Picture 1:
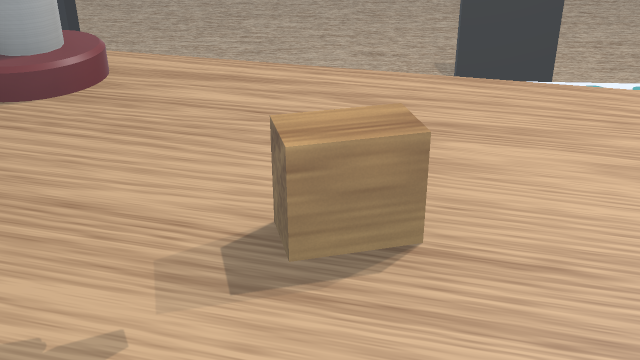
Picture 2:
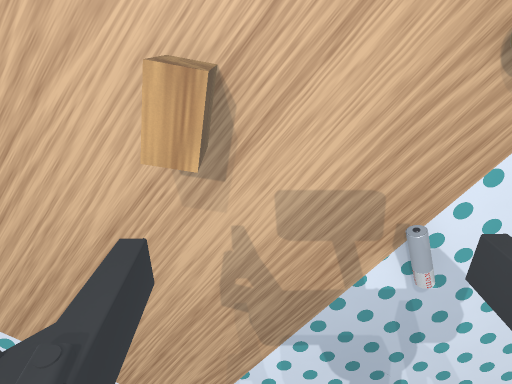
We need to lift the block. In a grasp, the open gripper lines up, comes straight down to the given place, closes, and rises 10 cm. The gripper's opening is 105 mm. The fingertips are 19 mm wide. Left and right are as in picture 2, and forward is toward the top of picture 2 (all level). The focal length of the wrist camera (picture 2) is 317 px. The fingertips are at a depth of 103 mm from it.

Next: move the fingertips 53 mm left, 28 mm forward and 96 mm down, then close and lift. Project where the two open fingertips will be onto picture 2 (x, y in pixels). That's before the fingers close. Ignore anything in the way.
(97, 113) and (285, 112)

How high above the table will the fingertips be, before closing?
17 mm

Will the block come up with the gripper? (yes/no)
yes

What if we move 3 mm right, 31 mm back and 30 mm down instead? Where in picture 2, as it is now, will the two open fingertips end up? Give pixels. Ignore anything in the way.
(186, 275) and (418, 272)
